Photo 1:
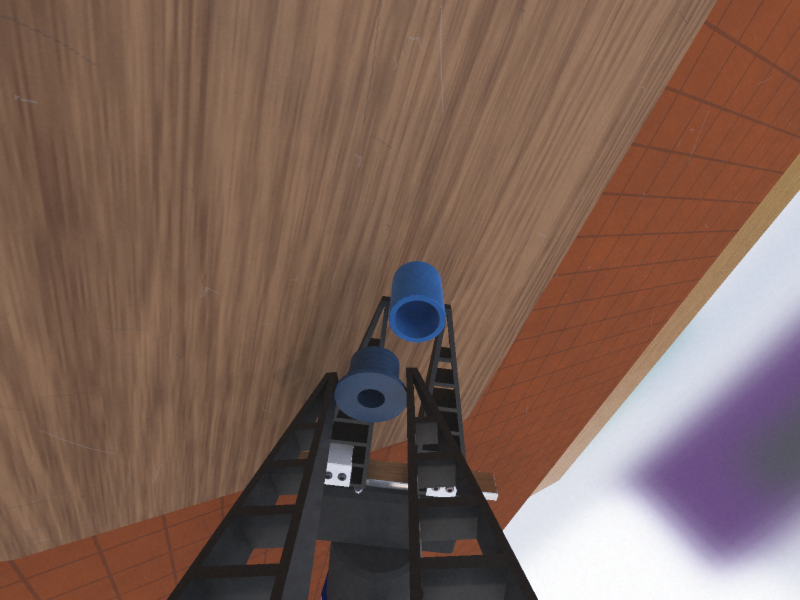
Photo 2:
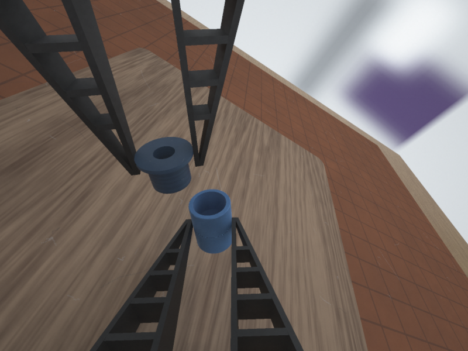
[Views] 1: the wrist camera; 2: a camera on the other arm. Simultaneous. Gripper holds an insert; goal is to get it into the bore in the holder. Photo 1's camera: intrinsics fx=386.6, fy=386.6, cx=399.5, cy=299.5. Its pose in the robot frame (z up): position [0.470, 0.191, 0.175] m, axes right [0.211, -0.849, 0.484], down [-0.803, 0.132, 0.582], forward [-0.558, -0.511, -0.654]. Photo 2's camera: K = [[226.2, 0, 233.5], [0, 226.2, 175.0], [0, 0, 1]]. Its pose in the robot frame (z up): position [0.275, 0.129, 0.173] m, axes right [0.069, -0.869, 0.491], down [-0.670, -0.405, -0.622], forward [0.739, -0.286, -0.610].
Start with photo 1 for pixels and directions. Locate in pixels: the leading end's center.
(374, 364)
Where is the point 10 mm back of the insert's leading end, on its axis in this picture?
(372, 382)
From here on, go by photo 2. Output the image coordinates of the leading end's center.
(172, 179)
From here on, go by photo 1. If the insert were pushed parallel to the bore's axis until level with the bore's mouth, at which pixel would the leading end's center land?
(379, 328)
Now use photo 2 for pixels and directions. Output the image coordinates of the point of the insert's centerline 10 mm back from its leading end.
(167, 165)
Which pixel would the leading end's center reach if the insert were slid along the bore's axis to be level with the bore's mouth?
(181, 212)
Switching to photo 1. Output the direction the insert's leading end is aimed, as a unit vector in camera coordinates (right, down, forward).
[0.03, -0.57, 0.82]
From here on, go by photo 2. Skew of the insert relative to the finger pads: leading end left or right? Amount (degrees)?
2 deg right
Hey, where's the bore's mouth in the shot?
(209, 202)
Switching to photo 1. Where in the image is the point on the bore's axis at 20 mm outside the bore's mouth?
(417, 347)
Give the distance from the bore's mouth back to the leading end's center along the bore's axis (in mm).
26
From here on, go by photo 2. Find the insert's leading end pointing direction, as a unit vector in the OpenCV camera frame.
[0.03, 0.74, 0.67]
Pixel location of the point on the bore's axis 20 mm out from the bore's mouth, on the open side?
(205, 177)
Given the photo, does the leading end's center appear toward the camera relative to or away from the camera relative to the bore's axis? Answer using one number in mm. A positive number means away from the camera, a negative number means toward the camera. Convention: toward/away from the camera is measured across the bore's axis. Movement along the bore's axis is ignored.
-3
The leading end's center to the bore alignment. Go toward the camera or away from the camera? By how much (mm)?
3 mm away
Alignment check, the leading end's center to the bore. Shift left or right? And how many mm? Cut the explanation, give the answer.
18 mm right
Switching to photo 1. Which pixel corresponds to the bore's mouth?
(417, 319)
